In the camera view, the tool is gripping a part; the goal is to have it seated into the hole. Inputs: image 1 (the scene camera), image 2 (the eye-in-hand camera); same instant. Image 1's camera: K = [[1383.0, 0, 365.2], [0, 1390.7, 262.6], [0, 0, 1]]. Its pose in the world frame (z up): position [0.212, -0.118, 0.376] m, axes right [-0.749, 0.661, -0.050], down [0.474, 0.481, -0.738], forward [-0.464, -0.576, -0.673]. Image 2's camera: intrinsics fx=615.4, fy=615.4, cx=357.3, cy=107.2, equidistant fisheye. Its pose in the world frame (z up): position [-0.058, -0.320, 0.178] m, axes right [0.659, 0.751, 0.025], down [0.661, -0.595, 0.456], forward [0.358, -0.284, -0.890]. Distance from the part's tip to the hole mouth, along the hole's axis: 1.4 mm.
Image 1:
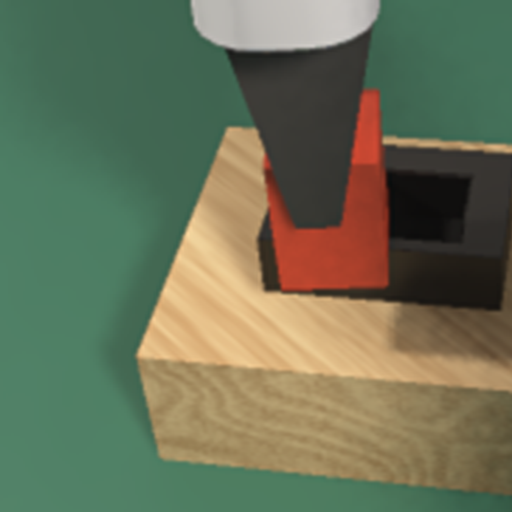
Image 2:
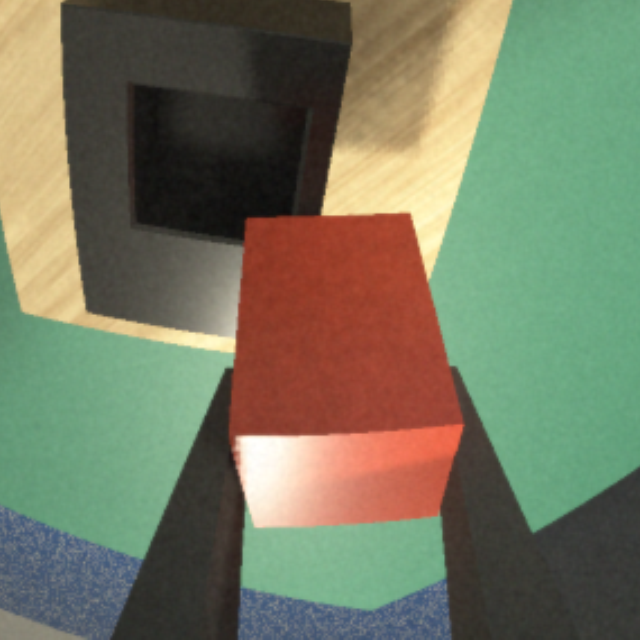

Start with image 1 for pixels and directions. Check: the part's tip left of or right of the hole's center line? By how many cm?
Left, 2.69 cm

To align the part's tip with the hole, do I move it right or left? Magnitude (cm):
Right, 2.69 cm

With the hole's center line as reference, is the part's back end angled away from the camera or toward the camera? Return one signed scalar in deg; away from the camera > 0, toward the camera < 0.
-3

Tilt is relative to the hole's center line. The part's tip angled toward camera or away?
away

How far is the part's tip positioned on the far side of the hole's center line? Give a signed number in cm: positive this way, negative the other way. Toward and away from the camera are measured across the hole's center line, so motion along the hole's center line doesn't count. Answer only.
-2.22

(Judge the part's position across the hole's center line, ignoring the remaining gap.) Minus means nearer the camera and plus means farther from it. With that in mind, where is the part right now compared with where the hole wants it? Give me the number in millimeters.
-22.2 mm

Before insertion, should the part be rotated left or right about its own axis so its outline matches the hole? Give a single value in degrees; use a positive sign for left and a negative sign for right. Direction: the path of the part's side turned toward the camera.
9

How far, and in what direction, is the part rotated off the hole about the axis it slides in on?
9 degrees counterclockwise
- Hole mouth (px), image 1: x=414, y=204
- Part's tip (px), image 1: x=336, y=250
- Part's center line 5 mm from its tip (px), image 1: x=334, y=239
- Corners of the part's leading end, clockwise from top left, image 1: x=286, y=215, x=387, y=211, x=388, y=286, x=281, y=290
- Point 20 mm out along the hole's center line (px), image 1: x=413, y=157
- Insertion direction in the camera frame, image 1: [0.05, 0.74, 0.67]
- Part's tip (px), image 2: x=330, y=275
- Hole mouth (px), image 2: x=213, y=173
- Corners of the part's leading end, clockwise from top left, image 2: x=246, y=217, x=410, y=212, x=401, y=321, x=260, y=327
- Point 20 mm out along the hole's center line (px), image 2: x=193, y=236
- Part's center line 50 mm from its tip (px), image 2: x=346, y=476
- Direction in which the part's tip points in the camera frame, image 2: [-0.09, -0.47, 0.88]
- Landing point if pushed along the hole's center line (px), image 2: x=330, y=271
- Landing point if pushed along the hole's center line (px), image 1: x=336, y=253

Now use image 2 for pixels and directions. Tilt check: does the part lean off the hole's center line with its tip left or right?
Left

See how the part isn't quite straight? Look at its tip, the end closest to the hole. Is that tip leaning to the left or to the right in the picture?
Left
